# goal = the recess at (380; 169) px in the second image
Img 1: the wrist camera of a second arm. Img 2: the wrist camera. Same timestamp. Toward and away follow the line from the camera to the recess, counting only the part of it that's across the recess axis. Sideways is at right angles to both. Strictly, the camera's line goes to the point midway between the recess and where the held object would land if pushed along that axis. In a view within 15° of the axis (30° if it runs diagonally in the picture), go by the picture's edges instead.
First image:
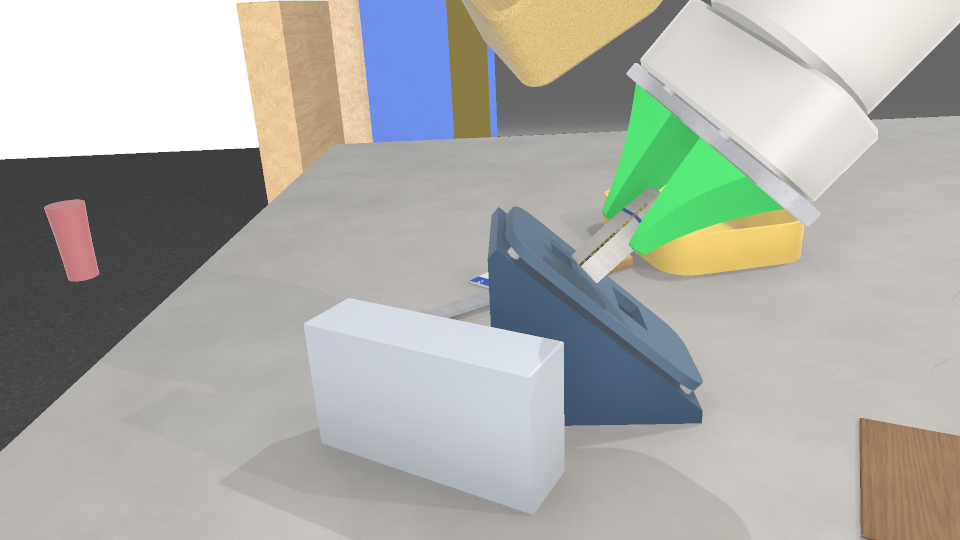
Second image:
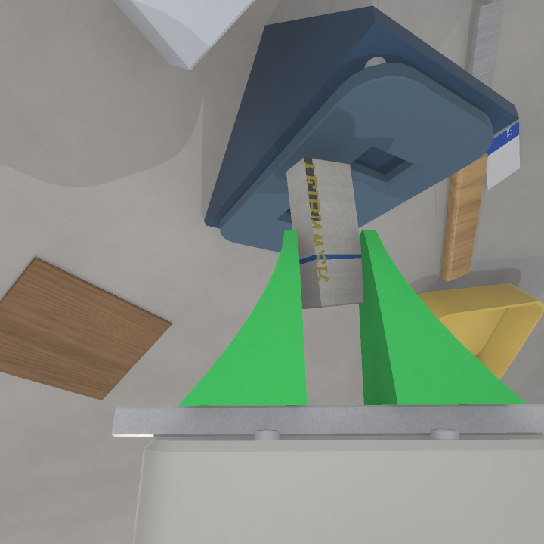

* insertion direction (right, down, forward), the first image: [-0.63, 0.72, 0.30]
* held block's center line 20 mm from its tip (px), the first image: (622, 234)
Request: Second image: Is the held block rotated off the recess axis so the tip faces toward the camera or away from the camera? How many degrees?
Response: 13 degrees toward
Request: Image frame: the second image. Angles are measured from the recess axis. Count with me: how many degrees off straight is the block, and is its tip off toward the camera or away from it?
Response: 13 degrees, toward the camera.
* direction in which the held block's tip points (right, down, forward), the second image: [-0.10, -0.99, 0.12]
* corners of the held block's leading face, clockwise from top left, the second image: (286, 170), (303, 156), (349, 163), (329, 176)
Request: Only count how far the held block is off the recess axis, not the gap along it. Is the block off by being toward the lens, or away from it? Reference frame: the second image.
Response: Toward the lens, 14.5 mm.
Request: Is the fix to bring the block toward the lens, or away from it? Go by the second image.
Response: Away from the lens, 14.5 mm.
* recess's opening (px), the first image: (564, 255)
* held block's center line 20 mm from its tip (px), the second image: (326, 234)
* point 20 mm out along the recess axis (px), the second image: (388, 225)
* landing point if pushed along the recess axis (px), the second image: (316, 151)
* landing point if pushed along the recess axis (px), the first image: (573, 280)
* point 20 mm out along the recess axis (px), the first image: (596, 220)
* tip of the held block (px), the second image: (317, 167)
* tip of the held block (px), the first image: (583, 269)
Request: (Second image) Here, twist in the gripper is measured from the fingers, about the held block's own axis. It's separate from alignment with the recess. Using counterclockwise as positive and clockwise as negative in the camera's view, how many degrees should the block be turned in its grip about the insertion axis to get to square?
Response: +28°
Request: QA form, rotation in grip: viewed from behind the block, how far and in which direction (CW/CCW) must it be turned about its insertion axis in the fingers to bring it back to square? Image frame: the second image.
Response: 28° CCW
